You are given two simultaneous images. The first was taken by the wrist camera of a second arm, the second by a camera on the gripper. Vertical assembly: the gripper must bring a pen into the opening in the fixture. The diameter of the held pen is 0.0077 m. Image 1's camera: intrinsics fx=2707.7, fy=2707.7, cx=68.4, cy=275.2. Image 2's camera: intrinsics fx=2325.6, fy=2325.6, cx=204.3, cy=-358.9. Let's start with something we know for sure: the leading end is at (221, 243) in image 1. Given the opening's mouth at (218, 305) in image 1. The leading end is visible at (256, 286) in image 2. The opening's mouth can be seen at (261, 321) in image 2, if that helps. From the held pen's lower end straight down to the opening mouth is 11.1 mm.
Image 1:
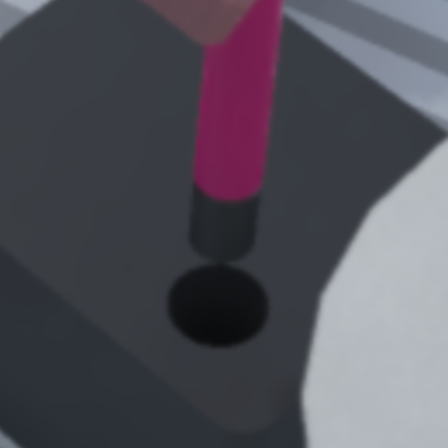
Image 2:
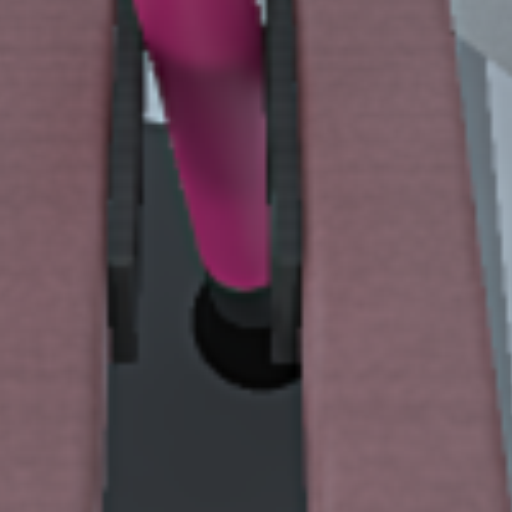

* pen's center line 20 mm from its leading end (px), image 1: (233, 124)
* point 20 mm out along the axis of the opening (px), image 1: (227, 203)
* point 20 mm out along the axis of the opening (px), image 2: (266, 241)
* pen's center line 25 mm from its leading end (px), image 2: (235, 184)
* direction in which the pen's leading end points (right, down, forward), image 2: [0.08, 0.54, 0.84]
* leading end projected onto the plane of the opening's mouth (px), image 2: (253, 328)
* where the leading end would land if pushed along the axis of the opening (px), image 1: (216, 299)
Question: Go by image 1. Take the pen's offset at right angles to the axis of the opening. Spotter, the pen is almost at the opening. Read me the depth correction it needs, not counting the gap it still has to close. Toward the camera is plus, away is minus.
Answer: +0.9 mm
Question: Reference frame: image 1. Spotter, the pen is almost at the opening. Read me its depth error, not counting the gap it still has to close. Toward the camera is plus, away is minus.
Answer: -0.9 mm
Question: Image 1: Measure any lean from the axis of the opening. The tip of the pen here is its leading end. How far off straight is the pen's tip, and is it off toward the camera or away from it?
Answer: 5°, toward the camera
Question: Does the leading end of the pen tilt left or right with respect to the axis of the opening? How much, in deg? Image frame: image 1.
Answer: 1 deg left
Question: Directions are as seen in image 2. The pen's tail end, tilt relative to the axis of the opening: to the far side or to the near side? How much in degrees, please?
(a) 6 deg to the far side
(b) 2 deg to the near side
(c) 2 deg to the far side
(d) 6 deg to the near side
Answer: b
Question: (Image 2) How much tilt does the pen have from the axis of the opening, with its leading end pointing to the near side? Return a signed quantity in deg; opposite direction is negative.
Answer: -2
